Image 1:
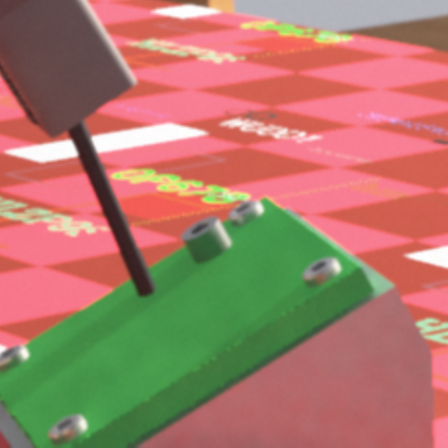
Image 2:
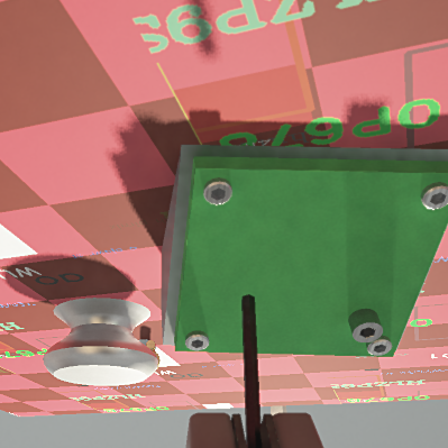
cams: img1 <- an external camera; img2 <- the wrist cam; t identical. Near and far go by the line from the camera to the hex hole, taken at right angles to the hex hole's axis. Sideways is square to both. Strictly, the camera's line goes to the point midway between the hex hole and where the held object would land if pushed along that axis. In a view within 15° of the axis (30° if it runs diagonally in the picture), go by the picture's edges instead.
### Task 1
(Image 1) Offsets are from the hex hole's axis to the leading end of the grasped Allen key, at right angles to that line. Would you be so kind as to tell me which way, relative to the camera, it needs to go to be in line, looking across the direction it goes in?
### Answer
Away from the camera
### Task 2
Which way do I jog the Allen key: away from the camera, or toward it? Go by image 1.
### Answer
away
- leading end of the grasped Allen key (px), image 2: (248, 298)
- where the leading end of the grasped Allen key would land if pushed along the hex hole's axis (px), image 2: (245, 281)
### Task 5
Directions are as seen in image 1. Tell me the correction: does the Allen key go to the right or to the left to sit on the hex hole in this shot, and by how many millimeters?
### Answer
To the right, 13 millimeters
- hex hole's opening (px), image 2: (367, 332)
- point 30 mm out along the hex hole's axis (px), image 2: (401, 431)
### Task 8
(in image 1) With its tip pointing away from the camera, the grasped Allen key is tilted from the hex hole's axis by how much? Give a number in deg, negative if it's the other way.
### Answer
4
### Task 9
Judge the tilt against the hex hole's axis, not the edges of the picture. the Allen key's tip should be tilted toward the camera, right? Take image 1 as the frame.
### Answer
yes
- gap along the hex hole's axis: 0.6 cm
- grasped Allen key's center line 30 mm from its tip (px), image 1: (80, 136)
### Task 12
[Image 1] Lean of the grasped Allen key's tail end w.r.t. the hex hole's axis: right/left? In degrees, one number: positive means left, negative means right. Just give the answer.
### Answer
-6
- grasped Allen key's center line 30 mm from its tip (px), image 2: (252, 408)
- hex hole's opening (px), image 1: (199, 228)
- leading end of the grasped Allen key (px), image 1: (147, 292)
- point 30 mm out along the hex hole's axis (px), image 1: (118, 85)
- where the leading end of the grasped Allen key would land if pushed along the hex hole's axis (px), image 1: (164, 321)
